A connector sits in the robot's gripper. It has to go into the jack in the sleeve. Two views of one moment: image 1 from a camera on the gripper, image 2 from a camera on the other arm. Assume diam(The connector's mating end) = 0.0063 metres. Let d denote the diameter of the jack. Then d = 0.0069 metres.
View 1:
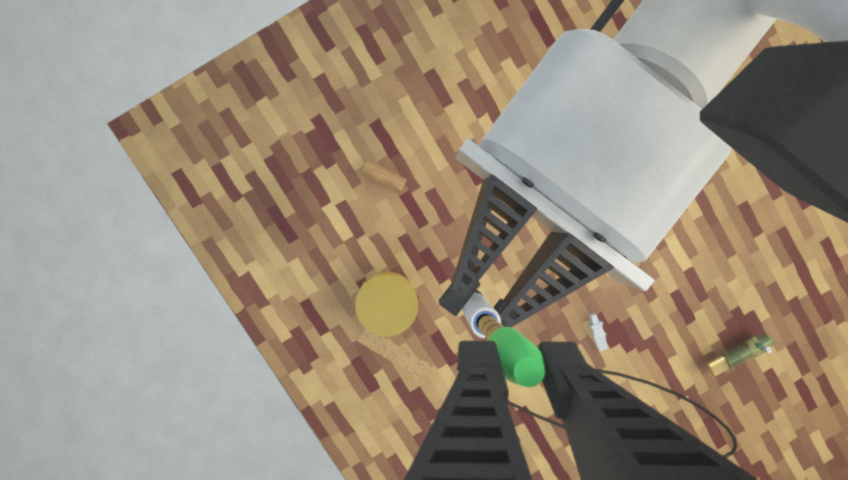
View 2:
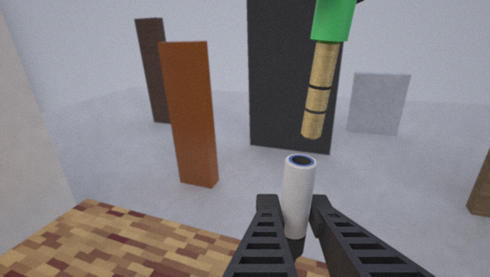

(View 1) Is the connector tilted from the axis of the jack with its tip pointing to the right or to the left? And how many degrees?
0°
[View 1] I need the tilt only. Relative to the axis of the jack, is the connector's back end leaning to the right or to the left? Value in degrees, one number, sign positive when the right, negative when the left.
0
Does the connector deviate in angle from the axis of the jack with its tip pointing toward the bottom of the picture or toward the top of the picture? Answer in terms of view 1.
down
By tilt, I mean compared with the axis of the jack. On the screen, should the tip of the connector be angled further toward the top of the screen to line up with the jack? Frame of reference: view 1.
Yes
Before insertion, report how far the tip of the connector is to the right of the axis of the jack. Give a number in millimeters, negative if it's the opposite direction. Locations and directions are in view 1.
-0.8
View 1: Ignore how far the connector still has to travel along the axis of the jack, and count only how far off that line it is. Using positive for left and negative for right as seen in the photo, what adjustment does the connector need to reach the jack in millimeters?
-0.8 mm
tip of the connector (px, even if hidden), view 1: [487, 324]
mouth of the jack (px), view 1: [485, 322]
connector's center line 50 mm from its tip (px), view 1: [525, 367]
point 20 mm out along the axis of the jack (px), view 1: [495, 338]
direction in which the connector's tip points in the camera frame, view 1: [0.00, 0.00, 1.00]
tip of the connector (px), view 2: [310, 136]
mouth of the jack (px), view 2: [301, 160]
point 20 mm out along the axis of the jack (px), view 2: [308, 105]
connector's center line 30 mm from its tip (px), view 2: [328, 39]
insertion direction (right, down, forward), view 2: [-0.02, 0.92, 0.39]
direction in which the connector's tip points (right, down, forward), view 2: [-0.05, 0.90, 0.44]
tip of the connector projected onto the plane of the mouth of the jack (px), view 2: [306, 161]
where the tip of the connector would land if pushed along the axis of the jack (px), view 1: [483, 318]
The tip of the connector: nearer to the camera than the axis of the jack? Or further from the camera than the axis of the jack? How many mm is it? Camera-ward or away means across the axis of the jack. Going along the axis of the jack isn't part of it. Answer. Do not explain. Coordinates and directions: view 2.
nearer, 0.4 mm
